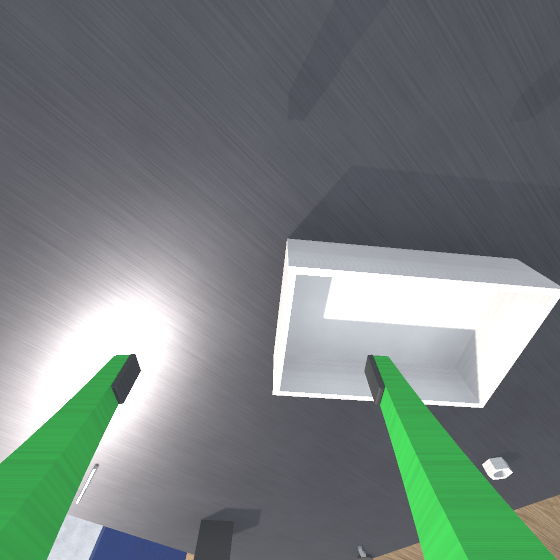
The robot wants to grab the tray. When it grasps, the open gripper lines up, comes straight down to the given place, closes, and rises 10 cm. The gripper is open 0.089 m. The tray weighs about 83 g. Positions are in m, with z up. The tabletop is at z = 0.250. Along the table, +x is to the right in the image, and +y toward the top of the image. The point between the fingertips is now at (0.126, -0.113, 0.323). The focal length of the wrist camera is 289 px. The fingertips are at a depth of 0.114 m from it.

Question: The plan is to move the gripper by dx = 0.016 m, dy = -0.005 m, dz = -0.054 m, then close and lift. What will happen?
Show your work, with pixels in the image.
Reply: Open fingertips: (209, 296) and (367, 297)
Their height above the table: 0.019 m
Way in: clear.
The fingers overlap it by 0.015 m from their tips.
Width at the pads: 0.004 m
Once gripped, the pads press on it head-on.
Weight: about 83 g
Center of mass: (388, 323), 0.069 m horizontally from the middle of where it's gripped
The pads can hold that.
Answer: It's held firmly, and lifts cleanly.

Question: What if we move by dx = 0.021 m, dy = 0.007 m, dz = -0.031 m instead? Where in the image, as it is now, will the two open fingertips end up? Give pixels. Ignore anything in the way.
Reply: (207, 302) and (395, 302)

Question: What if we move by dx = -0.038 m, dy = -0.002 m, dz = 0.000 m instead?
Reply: (44, 364) and (269, 365)

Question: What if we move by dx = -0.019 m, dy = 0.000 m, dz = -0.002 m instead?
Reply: (92, 357) and (315, 358)
